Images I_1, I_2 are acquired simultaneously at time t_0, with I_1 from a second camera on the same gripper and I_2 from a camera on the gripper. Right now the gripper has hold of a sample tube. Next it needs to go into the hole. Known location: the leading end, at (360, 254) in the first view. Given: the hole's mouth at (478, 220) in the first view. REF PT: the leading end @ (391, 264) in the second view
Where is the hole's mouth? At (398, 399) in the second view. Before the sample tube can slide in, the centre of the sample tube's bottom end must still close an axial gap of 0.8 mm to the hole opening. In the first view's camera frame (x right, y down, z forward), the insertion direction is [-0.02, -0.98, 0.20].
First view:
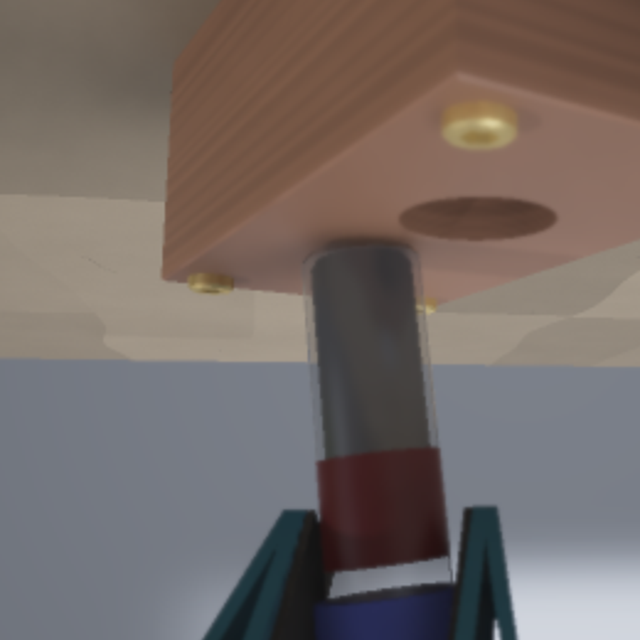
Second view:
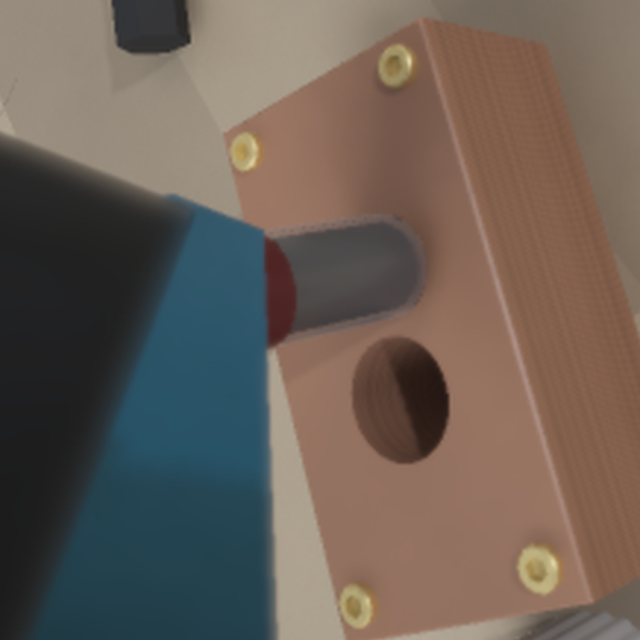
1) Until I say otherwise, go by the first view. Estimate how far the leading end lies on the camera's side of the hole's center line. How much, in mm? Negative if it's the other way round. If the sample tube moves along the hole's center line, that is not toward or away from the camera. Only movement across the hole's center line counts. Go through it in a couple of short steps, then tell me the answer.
The first view: leading end at (360, 254), hole at (478, 220)
The second view: leading end at (391, 264), hole at (398, 399)
Let g be the gap along the axis, d the offset away from the first view's camera, and s the offset to the right in the first view
s ≈ -14.0 mm
In the first view it looks 4.2 mm out along the axis: 0.96 g + 0.27 d + 0.02 s = 4.2
In the second view it looks -18.8 mm across the axis (down is positive): -0.83 d + 0.55 s = -18.8
Solving: g = 0.9 mm, d = 13.4 mm
=> -13.4
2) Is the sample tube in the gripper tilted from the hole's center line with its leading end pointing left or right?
Left
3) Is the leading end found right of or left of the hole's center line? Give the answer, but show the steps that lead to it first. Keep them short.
Leading end at (360, 254), hole at (478, 220)
Gap along the axis ≈ 0.8 mm
Pushed straight in, it lands at (360, 248)
Its miss has a component of 117.4 px left
Scale that way ≈ 8.38 px/mm
Offset = 117.4 / 8.38 = 14.0 mm
=> Left
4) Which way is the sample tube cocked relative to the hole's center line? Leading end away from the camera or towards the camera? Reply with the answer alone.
Away
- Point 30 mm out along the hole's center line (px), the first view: (481, 489)
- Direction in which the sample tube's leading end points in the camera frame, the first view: [-0.12, -0.97, 0.21]
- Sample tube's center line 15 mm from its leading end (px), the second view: (315, 279)
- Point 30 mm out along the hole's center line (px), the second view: (240, 433)
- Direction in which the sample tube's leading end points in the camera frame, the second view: [0.63, -0.07, 0.77]
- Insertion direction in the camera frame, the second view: [0.60, 0.02, 0.80]
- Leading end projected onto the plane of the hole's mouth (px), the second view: (395, 264)
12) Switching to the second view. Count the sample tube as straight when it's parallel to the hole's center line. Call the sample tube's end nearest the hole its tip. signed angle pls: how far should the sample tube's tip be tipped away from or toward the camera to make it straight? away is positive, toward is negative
+3°
